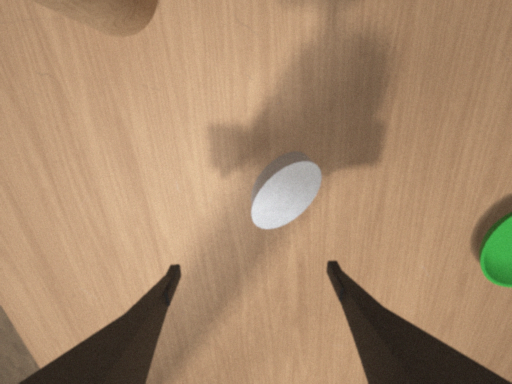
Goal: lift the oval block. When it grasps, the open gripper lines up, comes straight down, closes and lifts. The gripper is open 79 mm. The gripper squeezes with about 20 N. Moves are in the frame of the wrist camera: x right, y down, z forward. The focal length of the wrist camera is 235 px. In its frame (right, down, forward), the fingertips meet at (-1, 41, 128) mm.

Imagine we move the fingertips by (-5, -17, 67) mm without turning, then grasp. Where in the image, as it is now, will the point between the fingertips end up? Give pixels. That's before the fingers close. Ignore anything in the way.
(248, 220)

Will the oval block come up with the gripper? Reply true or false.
false

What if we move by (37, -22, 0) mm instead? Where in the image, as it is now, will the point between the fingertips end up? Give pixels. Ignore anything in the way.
(322, 228)

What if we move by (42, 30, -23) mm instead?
(347, 352)

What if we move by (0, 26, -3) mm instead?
(254, 319)

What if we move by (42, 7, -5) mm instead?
(334, 285)
